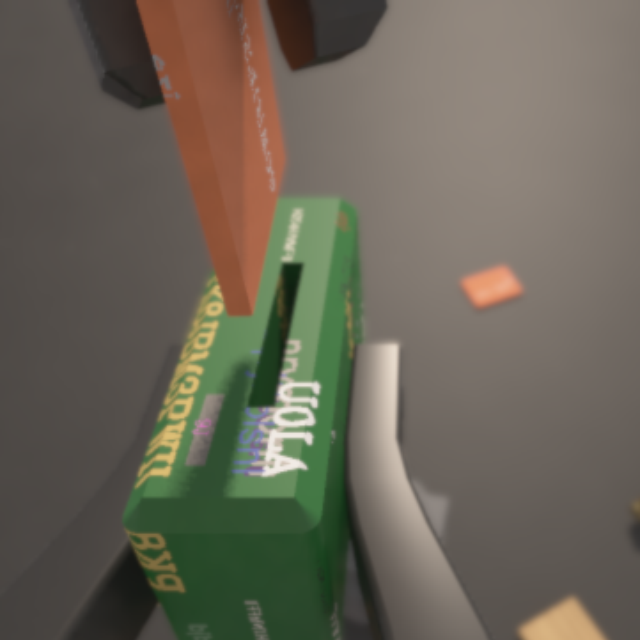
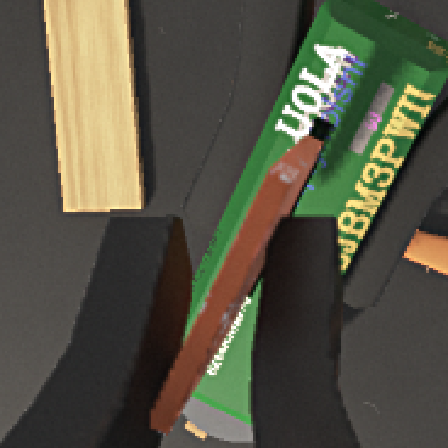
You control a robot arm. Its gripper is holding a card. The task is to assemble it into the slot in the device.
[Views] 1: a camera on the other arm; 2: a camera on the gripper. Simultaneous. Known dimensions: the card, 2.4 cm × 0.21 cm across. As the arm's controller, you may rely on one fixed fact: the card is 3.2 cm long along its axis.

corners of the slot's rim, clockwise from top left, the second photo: (316, 115), (336, 126), (251, 297), (232, 288)
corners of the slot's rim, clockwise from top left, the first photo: (282, 262), (304, 262), (275, 407), (246, 407)
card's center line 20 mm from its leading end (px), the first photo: (212, 5)
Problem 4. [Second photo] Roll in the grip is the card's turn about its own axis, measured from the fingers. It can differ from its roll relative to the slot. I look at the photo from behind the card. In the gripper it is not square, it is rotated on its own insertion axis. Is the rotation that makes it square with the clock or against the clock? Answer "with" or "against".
against
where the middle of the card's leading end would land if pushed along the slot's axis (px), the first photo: (276, 327)
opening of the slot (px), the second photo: (283, 209)
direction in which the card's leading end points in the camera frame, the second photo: [0.00, -0.26, 0.97]
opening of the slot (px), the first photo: (279, 326)
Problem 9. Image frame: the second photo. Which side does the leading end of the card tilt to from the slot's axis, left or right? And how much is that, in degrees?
left, 3 degrees
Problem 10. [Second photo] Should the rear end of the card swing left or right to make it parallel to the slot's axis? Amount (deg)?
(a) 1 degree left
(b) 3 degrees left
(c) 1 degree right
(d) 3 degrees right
b
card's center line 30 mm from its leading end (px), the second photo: (220, 301)
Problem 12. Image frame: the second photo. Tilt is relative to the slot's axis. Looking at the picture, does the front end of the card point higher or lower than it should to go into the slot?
lower
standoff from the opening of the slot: 11.6 mm
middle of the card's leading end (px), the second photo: (267, 234)
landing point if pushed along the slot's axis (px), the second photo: (285, 209)
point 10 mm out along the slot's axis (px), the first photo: (265, 244)
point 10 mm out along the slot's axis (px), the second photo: (268, 231)
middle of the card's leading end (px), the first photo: (260, 230)
